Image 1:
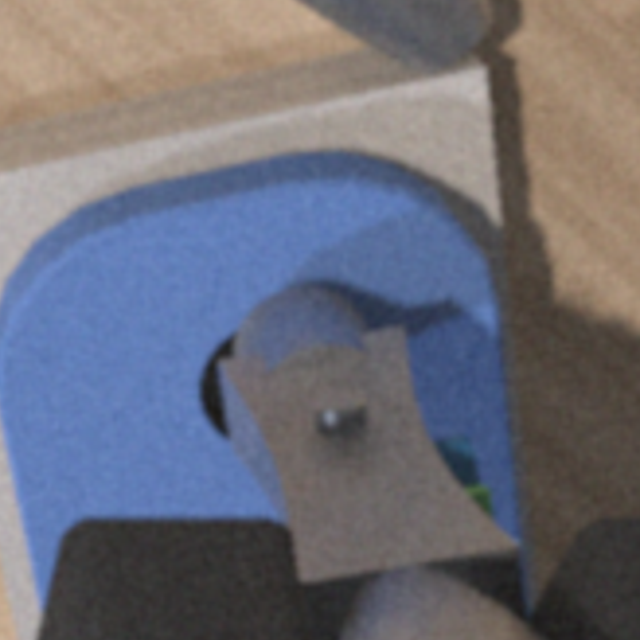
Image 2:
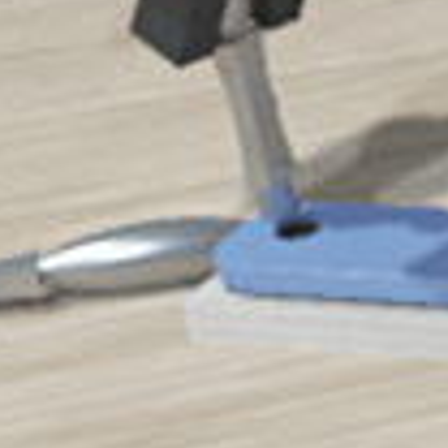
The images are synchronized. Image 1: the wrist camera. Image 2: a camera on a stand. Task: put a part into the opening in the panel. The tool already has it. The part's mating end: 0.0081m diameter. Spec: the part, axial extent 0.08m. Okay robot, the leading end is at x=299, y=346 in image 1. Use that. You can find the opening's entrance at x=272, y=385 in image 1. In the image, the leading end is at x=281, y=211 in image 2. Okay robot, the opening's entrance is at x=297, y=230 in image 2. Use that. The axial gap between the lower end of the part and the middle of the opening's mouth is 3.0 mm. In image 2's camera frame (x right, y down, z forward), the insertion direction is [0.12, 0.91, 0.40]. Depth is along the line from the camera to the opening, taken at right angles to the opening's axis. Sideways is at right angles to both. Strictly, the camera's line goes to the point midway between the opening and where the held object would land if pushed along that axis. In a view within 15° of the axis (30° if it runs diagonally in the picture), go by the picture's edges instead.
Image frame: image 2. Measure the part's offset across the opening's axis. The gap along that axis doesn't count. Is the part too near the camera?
No
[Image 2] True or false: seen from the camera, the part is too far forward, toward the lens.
False
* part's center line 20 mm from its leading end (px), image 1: x=355, y=483
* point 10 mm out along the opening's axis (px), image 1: x=303, y=459
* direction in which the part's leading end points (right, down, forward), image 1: [0.08, -0.40, 0.91]
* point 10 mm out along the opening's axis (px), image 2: x=289, y=181
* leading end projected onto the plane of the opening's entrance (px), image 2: x=284, y=226
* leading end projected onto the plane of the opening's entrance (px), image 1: x=290, y=325
